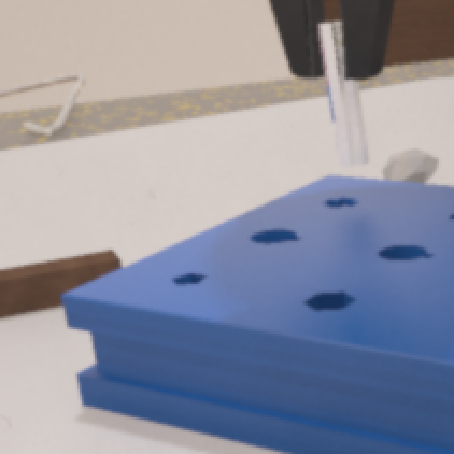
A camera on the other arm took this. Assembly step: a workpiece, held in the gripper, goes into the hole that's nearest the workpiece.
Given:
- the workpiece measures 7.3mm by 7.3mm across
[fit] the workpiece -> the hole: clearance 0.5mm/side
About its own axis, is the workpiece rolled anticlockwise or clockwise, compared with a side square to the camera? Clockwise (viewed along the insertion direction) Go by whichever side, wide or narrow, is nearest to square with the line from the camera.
Clockwise
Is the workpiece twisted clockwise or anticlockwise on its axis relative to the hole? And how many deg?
Unclear from this view: probably between 13.0 degrees clockwise and 21.0 degrees anticlockwise. I'd look again from closer, or from another side.
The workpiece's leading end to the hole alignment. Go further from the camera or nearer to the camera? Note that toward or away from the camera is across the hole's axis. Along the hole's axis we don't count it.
Nearer
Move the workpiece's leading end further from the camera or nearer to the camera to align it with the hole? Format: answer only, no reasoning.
Nearer
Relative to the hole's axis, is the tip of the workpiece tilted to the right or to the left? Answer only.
Right
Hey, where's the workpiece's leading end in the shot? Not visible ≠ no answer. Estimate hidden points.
[354, 163]
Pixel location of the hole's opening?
[340, 202]
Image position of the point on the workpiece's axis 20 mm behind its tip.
[342, 81]
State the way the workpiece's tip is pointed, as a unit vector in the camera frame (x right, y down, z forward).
[0.11, 0.94, 0.32]
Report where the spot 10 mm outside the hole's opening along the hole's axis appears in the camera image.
[337, 162]
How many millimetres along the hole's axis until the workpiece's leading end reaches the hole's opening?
7.8 mm
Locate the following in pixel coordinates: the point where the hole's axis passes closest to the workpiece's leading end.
[338, 170]
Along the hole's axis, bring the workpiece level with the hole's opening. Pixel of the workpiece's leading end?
[356, 194]
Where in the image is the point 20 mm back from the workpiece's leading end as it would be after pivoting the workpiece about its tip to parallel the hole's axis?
[348, 81]
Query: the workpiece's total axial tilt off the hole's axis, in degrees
5.3
